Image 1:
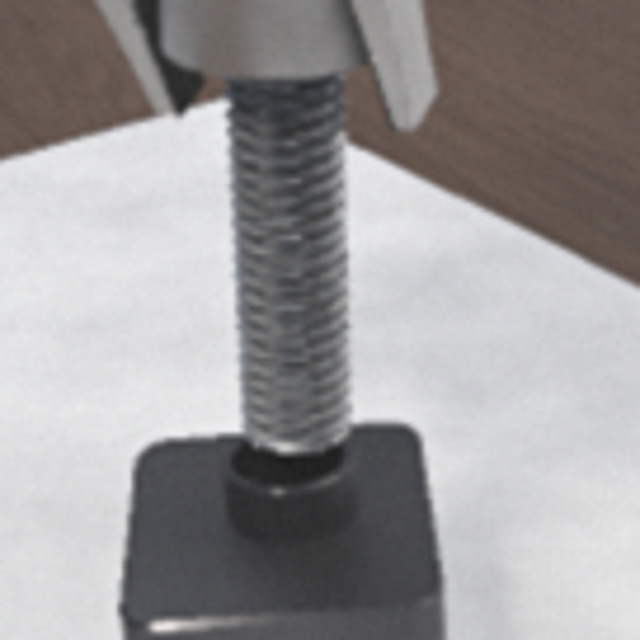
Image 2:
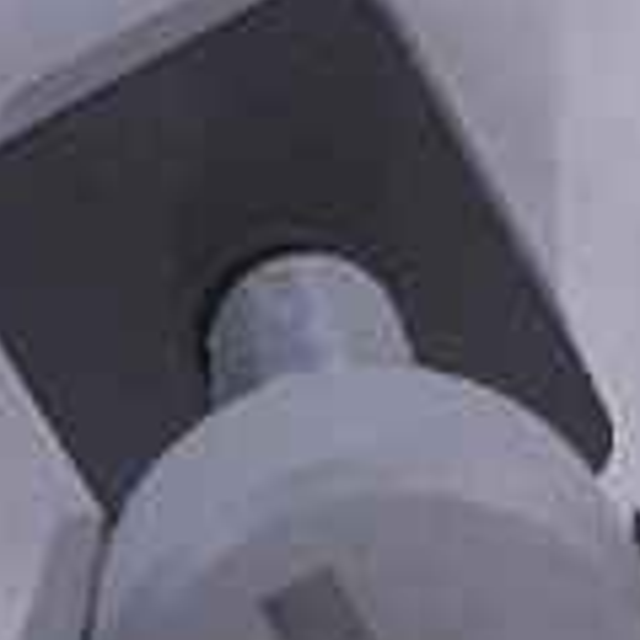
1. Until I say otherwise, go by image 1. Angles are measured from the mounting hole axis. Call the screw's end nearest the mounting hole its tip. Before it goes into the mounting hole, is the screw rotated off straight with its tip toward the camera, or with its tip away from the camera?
It's rotated with its tip away from the camera.
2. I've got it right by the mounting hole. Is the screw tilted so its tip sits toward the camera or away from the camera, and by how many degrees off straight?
Tip away from the camera, 1.7°
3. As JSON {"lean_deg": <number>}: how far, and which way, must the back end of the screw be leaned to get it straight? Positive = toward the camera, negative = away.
{"lean_deg": -1.7}
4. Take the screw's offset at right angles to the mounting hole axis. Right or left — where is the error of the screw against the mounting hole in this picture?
Right
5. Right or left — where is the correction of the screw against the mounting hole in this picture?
Left
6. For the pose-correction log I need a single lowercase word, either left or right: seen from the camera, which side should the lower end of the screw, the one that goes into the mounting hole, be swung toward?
right
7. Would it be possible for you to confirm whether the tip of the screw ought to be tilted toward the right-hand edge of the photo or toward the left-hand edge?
It ought to be tilted toward the right-hand edge.
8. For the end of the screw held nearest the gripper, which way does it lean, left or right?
right
